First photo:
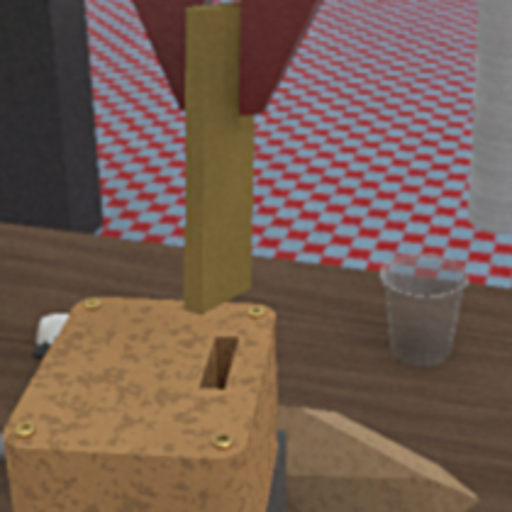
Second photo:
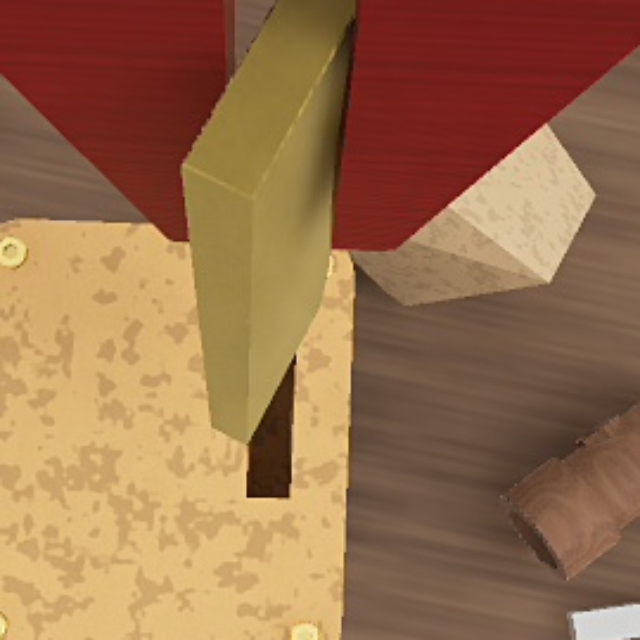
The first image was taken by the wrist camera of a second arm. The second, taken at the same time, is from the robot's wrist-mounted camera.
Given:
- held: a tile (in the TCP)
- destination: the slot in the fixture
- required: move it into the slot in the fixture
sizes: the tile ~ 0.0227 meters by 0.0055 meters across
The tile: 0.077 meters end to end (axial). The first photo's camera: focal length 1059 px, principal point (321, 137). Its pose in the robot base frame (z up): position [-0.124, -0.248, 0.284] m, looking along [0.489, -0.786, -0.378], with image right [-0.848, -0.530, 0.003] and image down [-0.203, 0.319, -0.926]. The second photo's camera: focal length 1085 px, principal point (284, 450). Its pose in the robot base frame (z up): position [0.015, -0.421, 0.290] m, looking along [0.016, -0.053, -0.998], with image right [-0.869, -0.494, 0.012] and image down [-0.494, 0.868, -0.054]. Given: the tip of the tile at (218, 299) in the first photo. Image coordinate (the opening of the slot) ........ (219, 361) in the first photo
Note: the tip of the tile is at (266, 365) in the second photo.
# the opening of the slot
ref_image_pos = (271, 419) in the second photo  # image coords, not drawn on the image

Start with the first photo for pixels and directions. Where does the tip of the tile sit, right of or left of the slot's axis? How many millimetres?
Right, 0.3 mm

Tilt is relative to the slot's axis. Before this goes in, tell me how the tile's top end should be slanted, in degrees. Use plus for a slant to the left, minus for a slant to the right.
+3°

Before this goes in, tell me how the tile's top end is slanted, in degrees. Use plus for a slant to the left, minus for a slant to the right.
-3°

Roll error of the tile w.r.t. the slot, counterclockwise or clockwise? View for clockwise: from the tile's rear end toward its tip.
Clockwise

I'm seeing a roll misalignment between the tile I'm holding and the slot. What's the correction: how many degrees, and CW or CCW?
25° CCW

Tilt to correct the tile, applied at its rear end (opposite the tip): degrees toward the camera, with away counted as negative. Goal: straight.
9°

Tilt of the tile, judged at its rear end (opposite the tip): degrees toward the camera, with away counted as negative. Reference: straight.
-9°

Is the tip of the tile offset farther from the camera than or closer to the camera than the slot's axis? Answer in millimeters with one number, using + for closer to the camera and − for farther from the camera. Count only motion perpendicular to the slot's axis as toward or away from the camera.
-6.2

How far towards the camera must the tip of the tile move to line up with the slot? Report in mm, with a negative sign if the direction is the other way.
6.2

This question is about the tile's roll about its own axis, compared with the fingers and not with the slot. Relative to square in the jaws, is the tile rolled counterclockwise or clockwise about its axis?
Clockwise
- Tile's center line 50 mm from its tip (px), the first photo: (221, 111)
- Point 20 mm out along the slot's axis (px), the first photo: (217, 295)
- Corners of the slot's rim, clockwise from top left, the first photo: (215, 335), (239, 337), (225, 389), (198, 388)
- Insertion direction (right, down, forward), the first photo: [0.00, 0.93, 0.38]
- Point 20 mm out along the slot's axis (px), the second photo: (271, 407)
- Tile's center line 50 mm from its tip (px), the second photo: (279, 212)
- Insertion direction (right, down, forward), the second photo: [-0.01, 0.05, 1.00]
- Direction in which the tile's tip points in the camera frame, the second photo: [-0.04, 0.21, 0.98]
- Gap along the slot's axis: 15.1 mm
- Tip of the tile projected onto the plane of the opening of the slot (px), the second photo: (267, 378)
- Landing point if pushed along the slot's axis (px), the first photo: (220, 348)

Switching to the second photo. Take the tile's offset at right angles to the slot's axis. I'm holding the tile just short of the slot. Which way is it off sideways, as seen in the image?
Left.

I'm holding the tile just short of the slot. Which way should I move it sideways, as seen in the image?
Right.

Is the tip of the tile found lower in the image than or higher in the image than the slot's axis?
Higher
